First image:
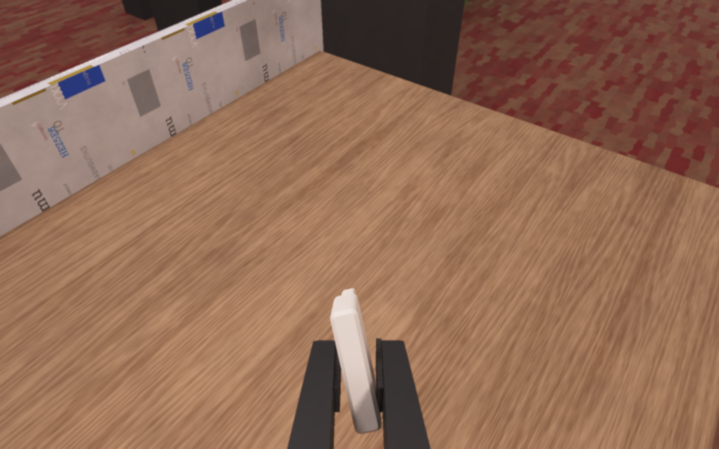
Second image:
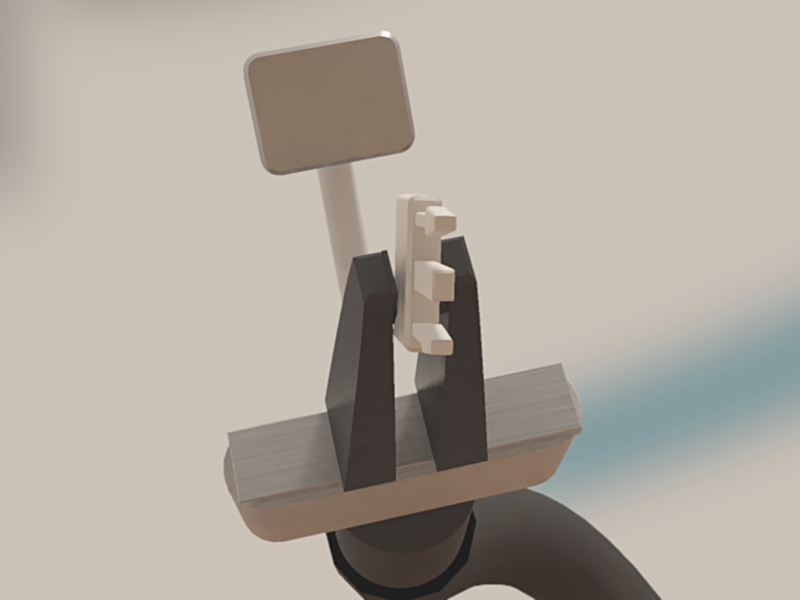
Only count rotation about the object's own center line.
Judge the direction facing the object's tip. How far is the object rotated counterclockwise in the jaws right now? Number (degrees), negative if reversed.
-12
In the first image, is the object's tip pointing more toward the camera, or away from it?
Away
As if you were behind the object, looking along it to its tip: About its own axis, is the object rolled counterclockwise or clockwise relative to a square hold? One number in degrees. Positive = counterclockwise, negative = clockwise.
12
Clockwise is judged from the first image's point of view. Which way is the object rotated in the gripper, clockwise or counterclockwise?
Counterclockwise
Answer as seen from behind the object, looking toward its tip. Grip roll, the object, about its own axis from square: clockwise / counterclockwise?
Counterclockwise
